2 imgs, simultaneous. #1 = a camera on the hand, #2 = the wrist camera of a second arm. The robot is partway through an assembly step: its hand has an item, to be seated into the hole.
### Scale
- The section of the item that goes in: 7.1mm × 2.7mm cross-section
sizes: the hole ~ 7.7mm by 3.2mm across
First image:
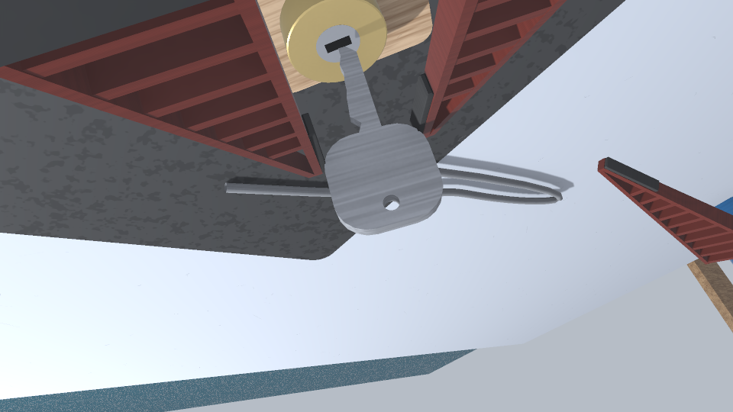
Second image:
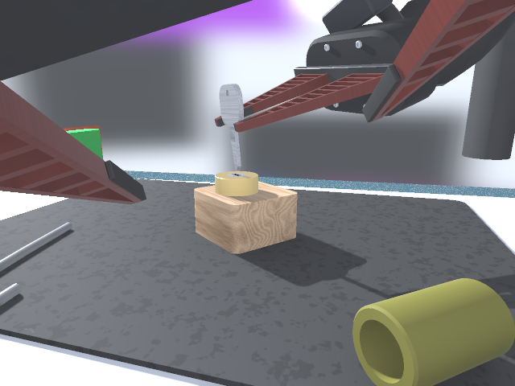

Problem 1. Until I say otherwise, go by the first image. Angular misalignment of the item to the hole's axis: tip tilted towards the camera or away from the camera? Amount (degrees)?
towards, 5°
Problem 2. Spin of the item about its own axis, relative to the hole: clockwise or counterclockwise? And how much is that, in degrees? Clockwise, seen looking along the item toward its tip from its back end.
clockwise, 7°
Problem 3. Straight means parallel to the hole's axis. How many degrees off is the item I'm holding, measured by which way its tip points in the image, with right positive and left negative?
2°
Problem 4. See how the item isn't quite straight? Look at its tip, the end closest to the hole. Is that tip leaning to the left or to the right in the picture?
Right
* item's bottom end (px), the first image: (342, 50)
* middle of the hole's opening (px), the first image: (338, 44)
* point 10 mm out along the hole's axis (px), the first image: (346, 67)
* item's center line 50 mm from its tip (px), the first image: (390, 202)
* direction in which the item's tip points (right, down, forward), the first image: [-0.25, -0.87, 0.42]
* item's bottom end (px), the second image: (237, 169)
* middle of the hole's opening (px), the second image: (236, 174)
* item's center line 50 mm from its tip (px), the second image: (230, 94)
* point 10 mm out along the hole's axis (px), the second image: (236, 160)
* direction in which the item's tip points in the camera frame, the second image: [0.08, 0.96, 0.28]
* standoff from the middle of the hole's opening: 3.6 mm
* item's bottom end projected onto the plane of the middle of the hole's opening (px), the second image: (237, 174)
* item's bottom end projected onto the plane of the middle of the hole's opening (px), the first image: (339, 42)
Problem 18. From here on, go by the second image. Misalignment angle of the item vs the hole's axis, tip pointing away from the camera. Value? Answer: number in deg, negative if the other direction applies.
1
